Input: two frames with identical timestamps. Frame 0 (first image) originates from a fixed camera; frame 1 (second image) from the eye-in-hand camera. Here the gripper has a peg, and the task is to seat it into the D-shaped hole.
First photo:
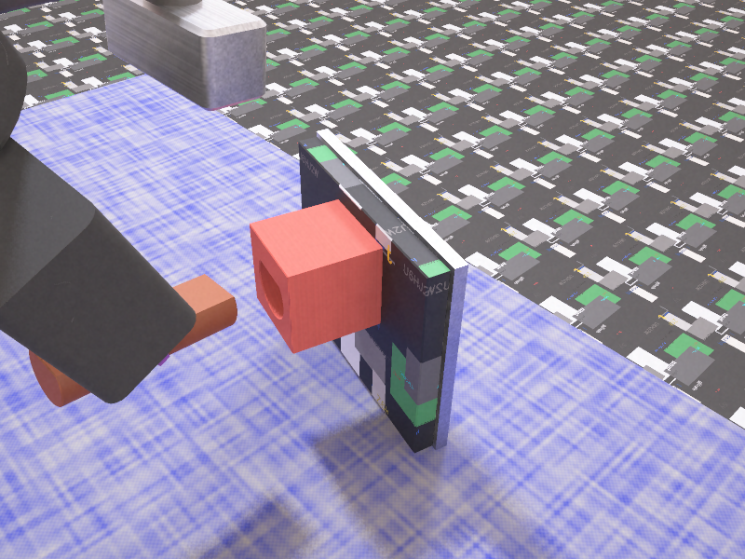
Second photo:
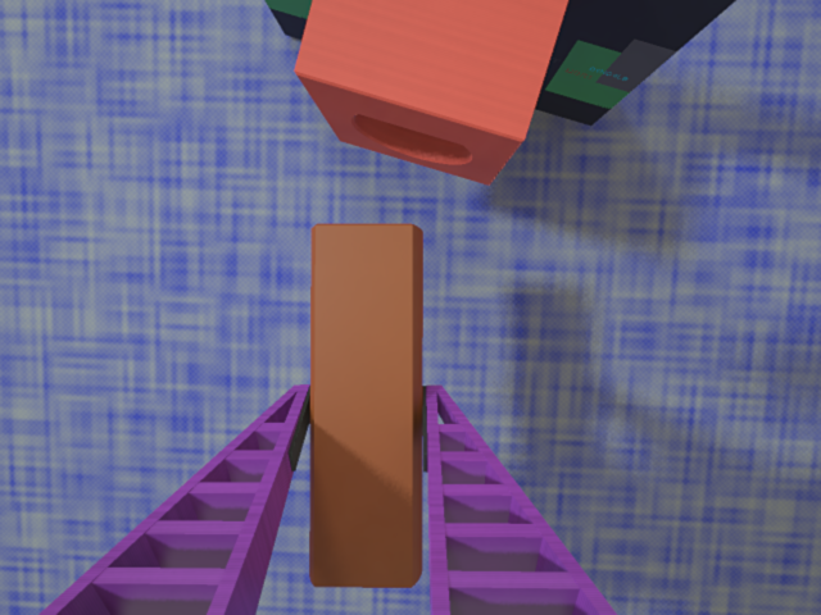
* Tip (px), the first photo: [220, 298]
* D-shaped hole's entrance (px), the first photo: [270, 288]
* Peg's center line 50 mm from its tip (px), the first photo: [107, 348]
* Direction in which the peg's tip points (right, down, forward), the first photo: [0.70, -0.35, 0.63]
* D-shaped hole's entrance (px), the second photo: [411, 141]
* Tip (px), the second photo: [367, 229]
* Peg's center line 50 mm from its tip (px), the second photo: [366, 460]
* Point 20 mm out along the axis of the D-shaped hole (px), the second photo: [385, 232]
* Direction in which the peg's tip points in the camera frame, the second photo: [0.00, -1.00, 0.02]
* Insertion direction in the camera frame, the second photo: [0.29, -0.95, -0.09]
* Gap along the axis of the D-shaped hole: 21 mm
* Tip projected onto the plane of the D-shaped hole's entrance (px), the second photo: [394, 136]
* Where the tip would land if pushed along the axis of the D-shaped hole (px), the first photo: [267, 283]
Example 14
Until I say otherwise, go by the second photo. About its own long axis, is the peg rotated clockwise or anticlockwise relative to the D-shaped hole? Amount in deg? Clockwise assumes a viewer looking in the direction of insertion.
0°
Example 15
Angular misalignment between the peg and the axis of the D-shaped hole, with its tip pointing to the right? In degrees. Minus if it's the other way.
-16
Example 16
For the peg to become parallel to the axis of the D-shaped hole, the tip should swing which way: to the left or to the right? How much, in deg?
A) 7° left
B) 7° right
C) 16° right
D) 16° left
C
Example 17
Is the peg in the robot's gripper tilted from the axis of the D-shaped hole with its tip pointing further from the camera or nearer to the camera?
Further
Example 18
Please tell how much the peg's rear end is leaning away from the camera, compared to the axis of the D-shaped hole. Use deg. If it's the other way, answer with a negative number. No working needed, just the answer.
-8
